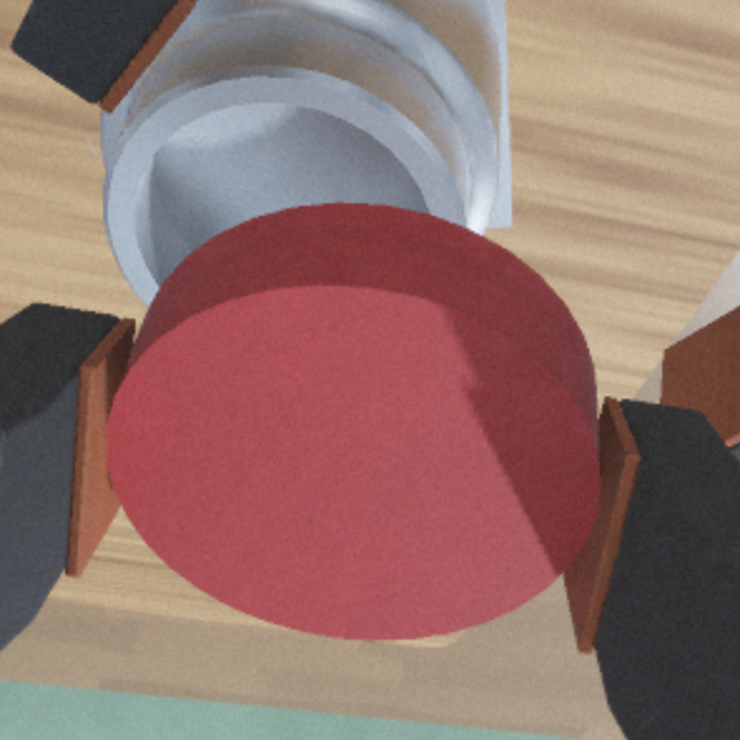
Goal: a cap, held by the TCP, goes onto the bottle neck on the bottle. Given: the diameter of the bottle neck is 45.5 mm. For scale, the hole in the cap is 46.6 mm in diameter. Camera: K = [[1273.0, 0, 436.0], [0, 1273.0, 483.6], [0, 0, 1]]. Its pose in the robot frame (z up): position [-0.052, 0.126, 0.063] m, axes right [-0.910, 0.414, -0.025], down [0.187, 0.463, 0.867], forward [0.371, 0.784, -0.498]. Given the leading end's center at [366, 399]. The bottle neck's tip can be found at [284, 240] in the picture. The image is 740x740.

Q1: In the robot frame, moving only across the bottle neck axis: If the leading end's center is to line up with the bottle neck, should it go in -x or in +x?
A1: +x
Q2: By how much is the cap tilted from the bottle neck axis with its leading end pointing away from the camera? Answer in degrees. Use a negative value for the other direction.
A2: 0
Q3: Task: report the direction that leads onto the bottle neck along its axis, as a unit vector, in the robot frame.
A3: [0.09, 0.24, -0.97]
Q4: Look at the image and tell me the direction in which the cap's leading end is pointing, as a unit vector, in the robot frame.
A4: [0.07, 0.26, -0.96]
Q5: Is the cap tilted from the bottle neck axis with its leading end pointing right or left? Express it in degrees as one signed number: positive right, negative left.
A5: 1
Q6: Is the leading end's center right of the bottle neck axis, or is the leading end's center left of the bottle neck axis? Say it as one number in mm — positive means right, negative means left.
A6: 12.5
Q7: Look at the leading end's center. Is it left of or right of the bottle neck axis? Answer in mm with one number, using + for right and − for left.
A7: 12.5
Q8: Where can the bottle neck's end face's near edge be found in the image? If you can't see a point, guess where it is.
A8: [307, 81]
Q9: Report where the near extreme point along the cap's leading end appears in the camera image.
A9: [408, 207]
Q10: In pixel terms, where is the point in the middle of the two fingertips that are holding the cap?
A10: [358, 452]
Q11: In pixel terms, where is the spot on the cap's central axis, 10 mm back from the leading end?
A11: [356, 462]
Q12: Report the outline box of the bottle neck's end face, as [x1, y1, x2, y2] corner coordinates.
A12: [109, 77, 459, 374]
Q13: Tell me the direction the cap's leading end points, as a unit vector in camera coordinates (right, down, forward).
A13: [0.06, -0.70, 0.71]
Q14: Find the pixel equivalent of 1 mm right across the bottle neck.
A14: 8.1
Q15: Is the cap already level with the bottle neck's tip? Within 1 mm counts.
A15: no
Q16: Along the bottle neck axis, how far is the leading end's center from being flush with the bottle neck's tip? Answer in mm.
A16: 27.1 mm
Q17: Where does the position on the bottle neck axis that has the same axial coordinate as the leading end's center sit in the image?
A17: [253, 382]
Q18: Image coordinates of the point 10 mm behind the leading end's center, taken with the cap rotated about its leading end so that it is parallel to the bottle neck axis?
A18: [358, 462]
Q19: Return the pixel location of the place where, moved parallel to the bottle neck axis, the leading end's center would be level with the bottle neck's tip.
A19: [384, 256]
